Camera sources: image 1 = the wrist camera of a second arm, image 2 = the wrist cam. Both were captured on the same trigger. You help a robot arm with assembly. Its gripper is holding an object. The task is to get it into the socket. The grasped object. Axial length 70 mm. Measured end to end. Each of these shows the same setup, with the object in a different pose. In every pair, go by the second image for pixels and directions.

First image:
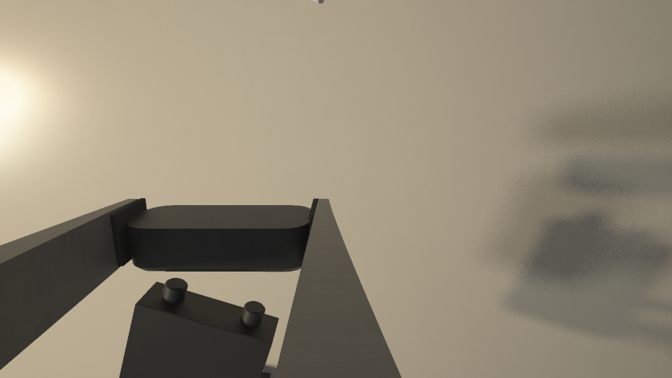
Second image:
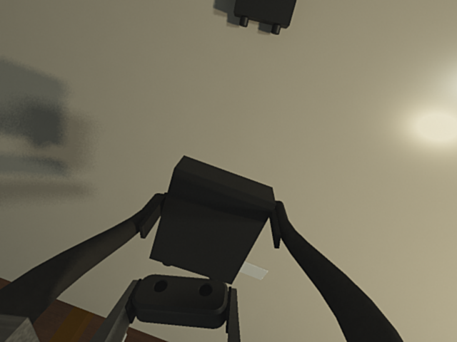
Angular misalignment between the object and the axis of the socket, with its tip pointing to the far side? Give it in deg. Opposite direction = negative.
6.0
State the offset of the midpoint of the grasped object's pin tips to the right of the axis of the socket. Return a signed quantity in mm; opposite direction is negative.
6
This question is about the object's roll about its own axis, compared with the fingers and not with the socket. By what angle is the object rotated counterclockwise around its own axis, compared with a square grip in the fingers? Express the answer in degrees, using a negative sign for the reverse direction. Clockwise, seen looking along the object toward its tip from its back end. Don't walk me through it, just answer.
0.1
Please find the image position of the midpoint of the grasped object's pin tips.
[190, 268]
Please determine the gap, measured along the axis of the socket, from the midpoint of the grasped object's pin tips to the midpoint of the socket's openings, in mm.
17 mm

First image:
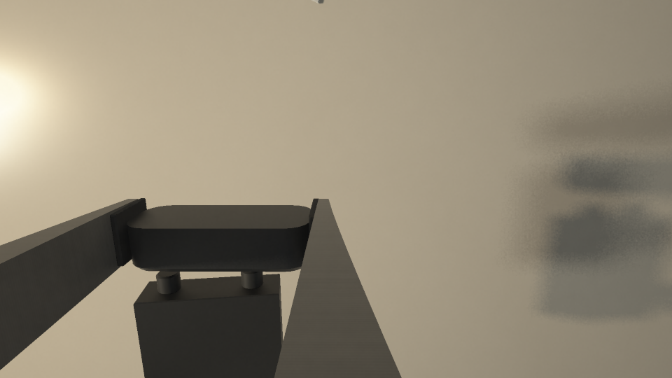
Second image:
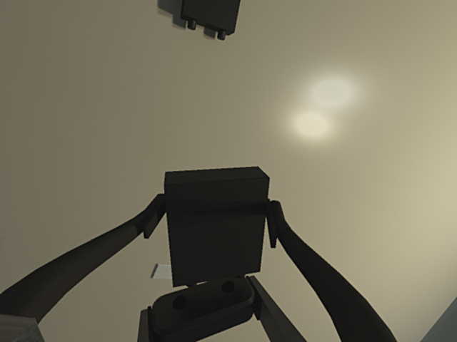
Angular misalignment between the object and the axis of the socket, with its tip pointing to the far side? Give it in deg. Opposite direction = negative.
0.0
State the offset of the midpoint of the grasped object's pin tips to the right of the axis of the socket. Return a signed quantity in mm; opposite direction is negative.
7
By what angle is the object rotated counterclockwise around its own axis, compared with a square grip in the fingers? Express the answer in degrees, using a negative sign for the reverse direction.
18.1
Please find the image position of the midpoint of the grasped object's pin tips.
[216, 277]
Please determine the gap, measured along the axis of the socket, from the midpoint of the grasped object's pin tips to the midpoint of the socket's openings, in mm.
7 mm

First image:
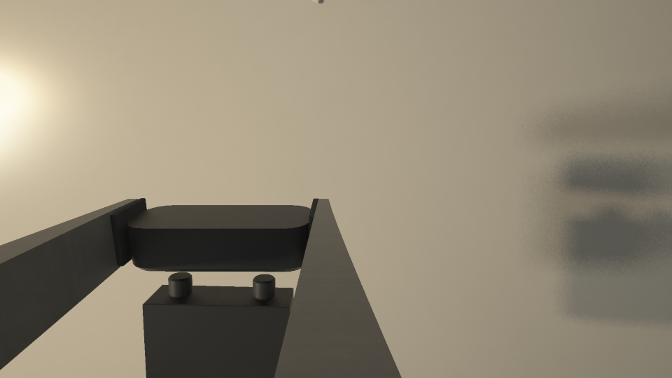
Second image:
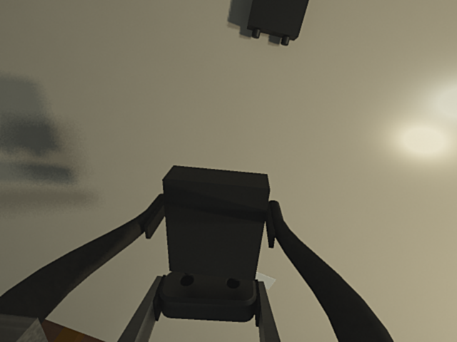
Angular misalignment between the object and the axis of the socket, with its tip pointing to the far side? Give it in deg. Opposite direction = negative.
5.3
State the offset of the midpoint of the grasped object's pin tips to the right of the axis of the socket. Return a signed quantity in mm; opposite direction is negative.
2
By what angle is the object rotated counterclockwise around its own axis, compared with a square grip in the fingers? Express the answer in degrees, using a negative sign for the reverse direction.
-0.1
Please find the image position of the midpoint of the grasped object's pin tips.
[213, 273]
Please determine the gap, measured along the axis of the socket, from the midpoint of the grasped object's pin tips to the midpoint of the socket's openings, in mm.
8 mm
